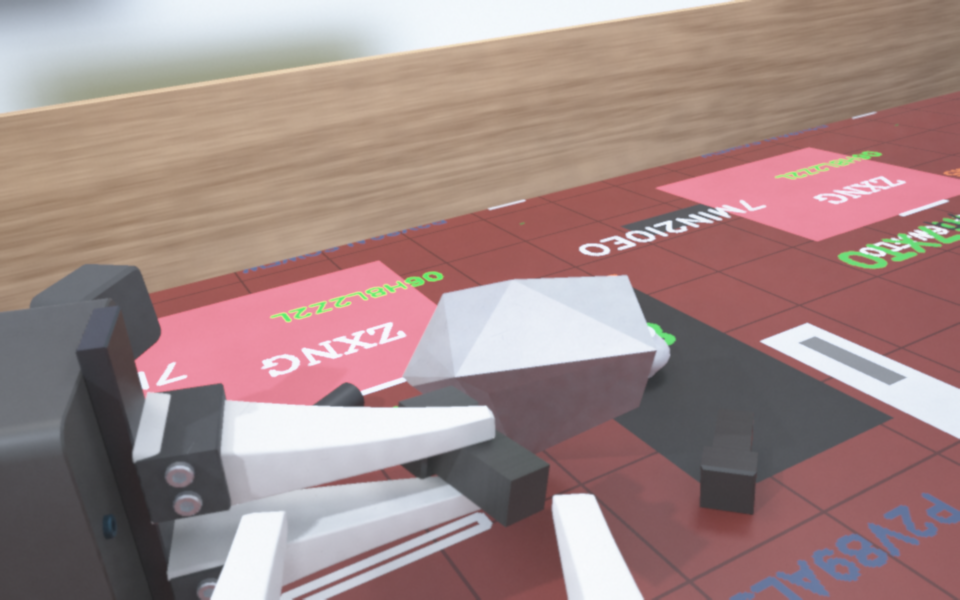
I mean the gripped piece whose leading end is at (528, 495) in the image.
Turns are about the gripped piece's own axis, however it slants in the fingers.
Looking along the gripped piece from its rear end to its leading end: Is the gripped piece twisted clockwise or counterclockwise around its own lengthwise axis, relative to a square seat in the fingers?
counterclockwise

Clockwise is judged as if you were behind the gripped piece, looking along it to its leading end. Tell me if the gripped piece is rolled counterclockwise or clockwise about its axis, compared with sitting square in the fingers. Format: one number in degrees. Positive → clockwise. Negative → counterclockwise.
-9.9

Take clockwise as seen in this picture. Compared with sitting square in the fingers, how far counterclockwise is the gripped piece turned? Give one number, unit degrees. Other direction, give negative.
-9.9

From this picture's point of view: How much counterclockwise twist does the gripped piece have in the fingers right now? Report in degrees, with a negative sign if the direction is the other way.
-9.9
